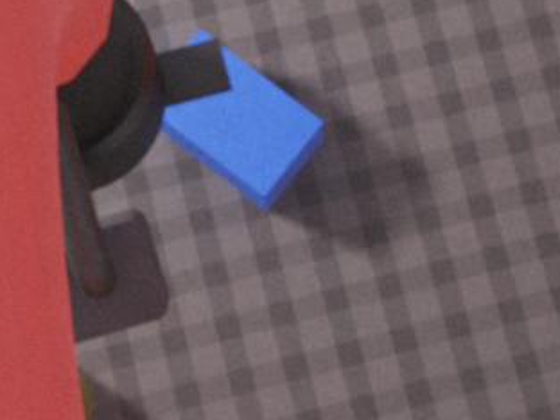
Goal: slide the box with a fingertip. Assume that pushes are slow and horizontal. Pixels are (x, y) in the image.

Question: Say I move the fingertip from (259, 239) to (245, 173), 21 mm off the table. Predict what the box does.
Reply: It slides, and turns counterclockwise by about 15° (seen from above).
